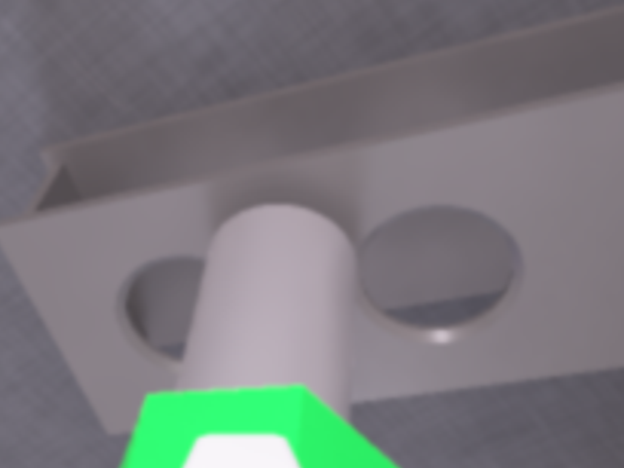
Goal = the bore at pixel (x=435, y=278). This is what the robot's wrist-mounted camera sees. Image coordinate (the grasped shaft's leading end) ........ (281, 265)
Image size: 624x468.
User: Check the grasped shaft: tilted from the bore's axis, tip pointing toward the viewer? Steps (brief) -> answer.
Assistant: If it were straight, the grasped shaft would be seen about 36° from end-on
It's seen about 40° from end-on
Its rear end leans 40 - 36 = 4° away from the viewer, so its tip points toward the viewer
So: Yes
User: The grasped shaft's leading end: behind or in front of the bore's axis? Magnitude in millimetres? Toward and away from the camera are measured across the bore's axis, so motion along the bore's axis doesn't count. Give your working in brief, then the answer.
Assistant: Tip at (281, 265), bore at (435, 278)
Gap along the axis ≈ 4.0 mm
Pushed straight in, it lands at (283, 254)
Its miss has a component of 18.4 px toward the viewer
Scale that way ≈ 4.03 px/mm
Offset = 18.4 / 4.03 = 4.6 mm
So: In front, 4.6 mm
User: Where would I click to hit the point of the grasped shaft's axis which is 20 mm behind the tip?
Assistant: (272, 335)
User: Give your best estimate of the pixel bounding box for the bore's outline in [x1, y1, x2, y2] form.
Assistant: [360, 214, 513, 335]
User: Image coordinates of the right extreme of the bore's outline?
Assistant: (512, 281)
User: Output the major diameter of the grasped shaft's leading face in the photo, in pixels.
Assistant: 148 px
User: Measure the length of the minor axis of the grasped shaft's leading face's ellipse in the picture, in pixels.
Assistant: 114 px
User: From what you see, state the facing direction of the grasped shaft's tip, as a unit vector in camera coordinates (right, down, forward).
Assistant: [0.12, -0.69, 0.71]
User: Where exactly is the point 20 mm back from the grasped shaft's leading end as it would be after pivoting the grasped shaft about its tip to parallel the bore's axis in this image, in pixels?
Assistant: (271, 329)
